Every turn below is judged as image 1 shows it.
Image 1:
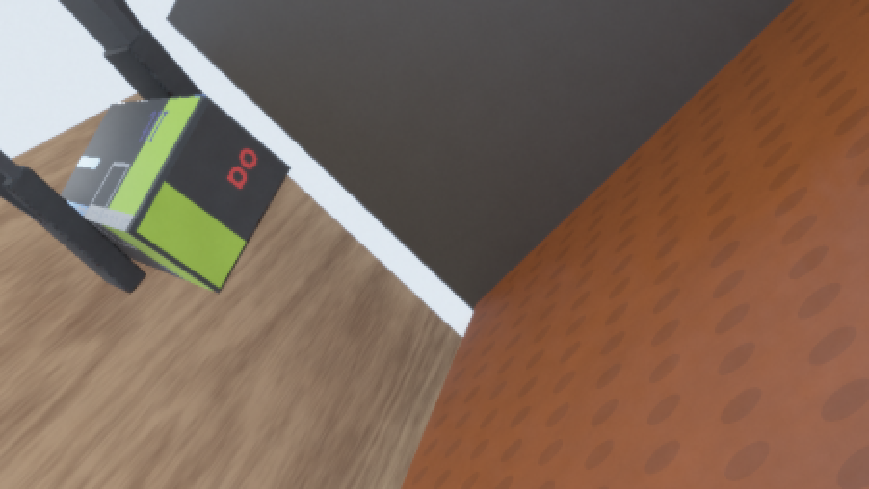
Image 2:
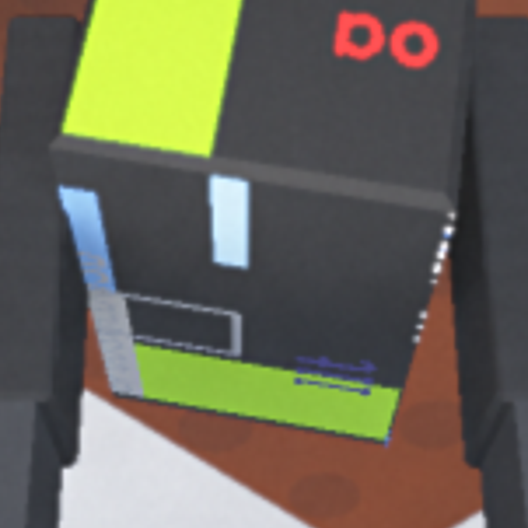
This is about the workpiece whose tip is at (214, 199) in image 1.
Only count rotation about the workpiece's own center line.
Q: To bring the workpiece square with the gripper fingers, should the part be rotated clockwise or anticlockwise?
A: clockwise
